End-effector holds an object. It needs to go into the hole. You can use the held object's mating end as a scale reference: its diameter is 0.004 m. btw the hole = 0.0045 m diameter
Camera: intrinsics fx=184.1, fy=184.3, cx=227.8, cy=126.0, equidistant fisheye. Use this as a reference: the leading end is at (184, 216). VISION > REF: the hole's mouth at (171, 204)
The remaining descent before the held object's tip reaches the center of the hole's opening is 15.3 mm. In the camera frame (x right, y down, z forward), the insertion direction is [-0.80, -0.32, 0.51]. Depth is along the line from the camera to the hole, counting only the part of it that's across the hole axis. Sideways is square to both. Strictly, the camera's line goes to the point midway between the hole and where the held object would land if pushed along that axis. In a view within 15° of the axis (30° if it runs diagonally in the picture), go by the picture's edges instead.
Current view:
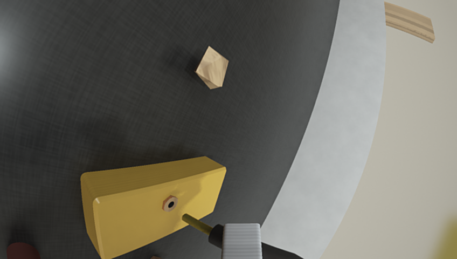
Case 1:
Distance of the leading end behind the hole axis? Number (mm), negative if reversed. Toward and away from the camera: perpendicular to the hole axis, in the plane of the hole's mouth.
-8

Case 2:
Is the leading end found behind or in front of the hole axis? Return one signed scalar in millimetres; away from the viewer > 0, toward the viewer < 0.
-8

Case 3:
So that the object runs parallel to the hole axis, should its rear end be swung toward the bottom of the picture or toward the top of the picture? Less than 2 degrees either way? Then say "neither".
down
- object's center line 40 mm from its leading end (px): (262, 255)
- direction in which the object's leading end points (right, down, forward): [-0.84, -0.15, 0.52]
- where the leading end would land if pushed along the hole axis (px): (163, 199)
